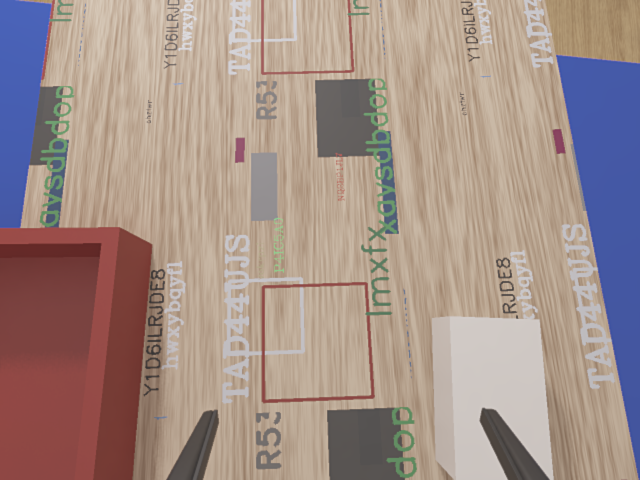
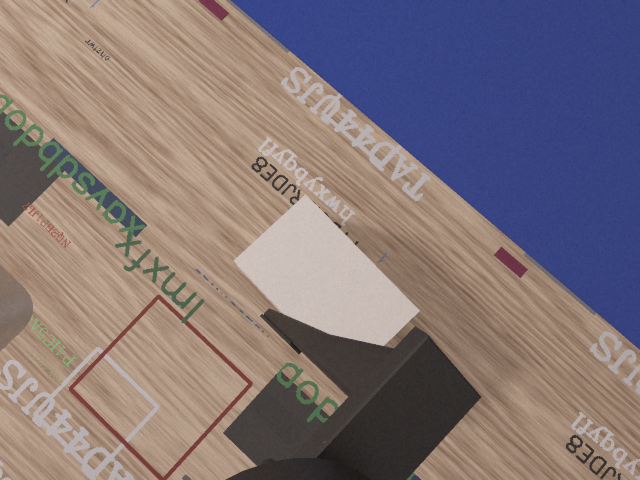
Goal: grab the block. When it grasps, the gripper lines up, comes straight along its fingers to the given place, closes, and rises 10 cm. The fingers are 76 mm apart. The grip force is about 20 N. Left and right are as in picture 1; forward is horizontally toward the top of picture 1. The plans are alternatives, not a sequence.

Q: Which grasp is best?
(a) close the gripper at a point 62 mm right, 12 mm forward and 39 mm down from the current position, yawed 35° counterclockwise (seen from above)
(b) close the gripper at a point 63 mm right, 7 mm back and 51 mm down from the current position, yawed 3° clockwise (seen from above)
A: (b)

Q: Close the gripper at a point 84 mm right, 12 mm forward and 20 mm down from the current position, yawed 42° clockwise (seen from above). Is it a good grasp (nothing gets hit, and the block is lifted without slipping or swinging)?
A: No

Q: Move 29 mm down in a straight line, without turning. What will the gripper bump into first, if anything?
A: Nothing

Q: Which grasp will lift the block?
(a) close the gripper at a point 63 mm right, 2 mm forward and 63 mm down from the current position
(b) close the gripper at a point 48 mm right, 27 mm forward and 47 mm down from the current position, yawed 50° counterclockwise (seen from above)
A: (a)

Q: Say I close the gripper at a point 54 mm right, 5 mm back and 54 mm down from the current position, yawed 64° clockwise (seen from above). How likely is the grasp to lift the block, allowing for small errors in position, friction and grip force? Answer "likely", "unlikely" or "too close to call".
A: unlikely

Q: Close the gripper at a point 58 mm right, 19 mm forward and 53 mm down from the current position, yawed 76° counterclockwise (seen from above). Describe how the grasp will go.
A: A finger hits the block on the way in.

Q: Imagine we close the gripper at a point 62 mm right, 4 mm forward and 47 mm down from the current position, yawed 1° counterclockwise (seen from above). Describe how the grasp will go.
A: It's held firmly, and lifts cleanly.

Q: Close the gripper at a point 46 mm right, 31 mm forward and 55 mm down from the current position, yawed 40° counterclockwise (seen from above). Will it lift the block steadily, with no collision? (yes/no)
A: no

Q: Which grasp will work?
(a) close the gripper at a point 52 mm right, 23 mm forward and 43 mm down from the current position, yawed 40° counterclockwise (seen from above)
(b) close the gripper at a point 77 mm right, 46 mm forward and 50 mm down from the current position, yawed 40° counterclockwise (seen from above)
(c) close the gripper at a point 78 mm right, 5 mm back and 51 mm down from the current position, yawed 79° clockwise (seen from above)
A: (c)
